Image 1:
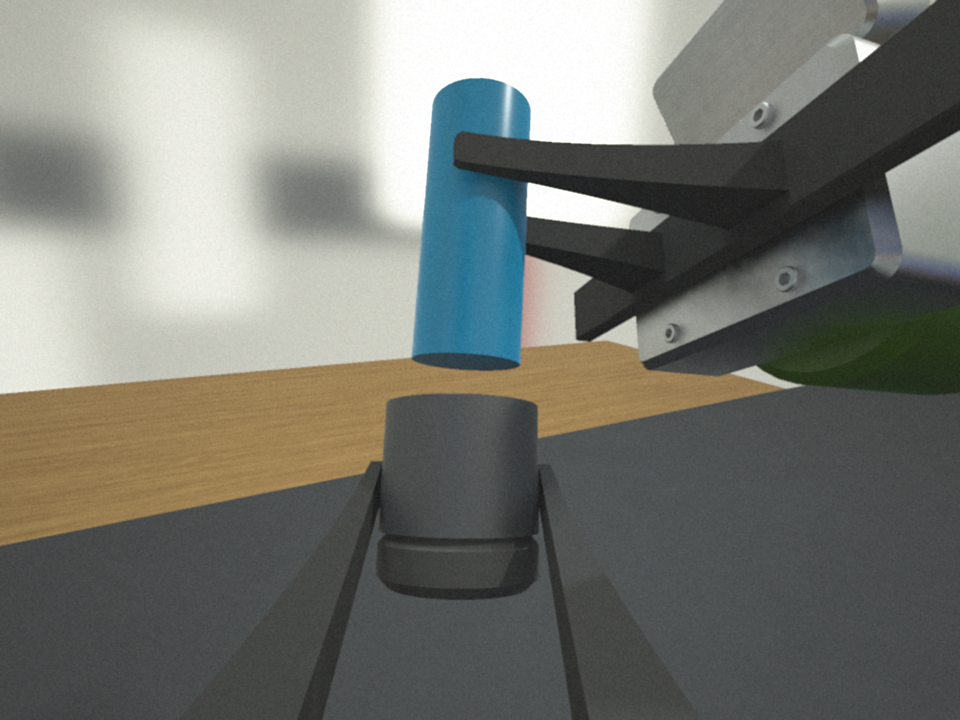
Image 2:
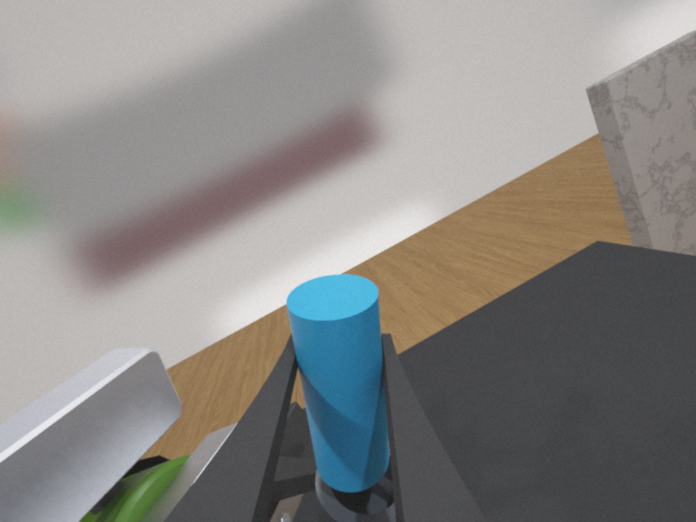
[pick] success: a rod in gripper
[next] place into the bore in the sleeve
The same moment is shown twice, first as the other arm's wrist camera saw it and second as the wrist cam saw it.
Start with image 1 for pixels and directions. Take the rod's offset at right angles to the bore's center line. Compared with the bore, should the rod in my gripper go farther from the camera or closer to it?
It should go farther from the camera.
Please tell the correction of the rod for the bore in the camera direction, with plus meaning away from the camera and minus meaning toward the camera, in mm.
+4 mm
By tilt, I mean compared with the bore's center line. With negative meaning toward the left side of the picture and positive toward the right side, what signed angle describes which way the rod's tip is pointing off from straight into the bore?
-2.1°
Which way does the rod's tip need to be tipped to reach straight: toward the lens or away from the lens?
Toward the lens, by 4.8°.
